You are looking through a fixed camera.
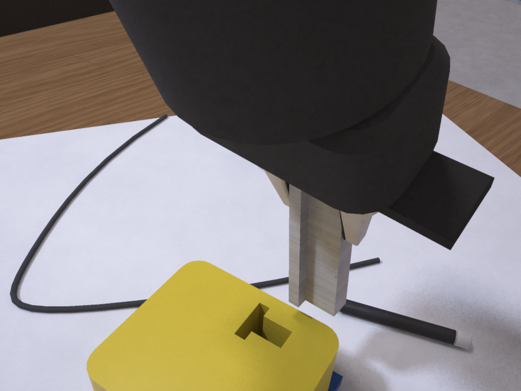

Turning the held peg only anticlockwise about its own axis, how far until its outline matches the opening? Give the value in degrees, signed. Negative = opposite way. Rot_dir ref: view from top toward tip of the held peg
+7
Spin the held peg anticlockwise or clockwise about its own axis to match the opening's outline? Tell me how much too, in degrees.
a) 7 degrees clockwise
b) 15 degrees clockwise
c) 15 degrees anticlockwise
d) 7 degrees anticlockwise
d
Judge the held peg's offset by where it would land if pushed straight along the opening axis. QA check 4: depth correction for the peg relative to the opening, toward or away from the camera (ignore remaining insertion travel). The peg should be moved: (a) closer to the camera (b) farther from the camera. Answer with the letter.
a
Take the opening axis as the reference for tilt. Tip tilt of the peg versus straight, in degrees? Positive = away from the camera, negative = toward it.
-2°
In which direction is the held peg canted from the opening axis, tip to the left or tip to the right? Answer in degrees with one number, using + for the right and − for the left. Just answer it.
+5
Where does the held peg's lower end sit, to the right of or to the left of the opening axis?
right
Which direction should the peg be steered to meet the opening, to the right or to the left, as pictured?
It should be steered to the left.
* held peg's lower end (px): [320, 298]
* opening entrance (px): [266, 328]
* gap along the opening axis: 10 mm
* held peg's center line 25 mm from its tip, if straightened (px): [327, 262]
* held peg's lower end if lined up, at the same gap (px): [267, 315]
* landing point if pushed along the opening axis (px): [318, 311]
